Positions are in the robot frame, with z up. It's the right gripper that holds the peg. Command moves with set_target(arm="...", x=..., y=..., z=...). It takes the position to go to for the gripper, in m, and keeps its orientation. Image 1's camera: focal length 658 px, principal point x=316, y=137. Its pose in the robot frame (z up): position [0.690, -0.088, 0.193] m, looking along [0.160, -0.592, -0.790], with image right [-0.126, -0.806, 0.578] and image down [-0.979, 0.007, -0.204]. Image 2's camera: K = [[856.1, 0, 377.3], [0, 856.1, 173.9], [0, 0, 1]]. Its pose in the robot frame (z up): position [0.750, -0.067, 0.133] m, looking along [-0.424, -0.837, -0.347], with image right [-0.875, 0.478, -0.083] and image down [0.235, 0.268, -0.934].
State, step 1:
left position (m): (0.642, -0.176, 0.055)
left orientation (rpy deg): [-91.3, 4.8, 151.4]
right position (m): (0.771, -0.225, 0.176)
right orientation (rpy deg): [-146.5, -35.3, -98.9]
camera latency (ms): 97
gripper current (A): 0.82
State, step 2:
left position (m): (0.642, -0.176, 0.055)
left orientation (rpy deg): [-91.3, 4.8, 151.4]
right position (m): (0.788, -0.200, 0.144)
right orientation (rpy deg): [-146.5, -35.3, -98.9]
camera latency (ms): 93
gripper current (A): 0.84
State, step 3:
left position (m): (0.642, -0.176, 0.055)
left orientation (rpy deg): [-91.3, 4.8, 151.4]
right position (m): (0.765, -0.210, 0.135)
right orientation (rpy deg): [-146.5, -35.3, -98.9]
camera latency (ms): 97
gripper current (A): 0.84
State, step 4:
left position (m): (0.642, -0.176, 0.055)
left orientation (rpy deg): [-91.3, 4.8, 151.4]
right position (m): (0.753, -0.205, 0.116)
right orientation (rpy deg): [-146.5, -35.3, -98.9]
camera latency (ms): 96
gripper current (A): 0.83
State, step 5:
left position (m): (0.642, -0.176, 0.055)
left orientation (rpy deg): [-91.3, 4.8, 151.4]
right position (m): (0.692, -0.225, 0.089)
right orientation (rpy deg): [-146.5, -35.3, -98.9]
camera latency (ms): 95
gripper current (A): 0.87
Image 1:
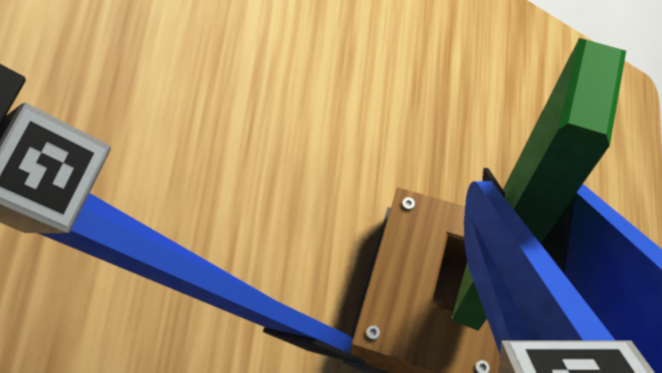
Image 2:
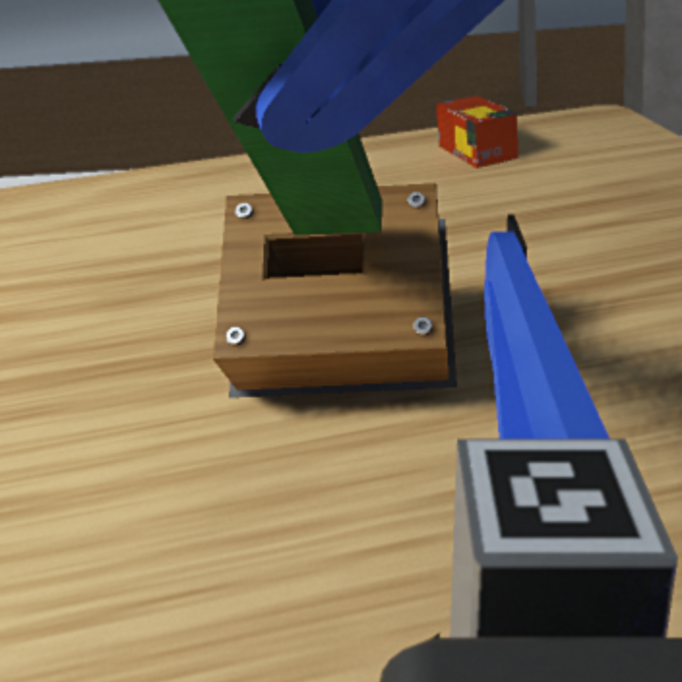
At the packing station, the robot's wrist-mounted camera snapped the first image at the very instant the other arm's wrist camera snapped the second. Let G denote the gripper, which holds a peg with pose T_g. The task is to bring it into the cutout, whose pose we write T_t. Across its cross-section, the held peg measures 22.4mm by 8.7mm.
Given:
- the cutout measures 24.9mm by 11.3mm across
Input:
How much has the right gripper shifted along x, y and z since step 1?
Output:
(-0.079, 0.000, -0.087)
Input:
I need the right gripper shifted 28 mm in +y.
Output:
set_target(arm="right", x=0.692, y=-0.197, z=0.089)
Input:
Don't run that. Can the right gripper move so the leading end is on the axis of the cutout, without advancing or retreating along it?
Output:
set_target(arm="right", x=0.701, y=-0.225, z=0.086)
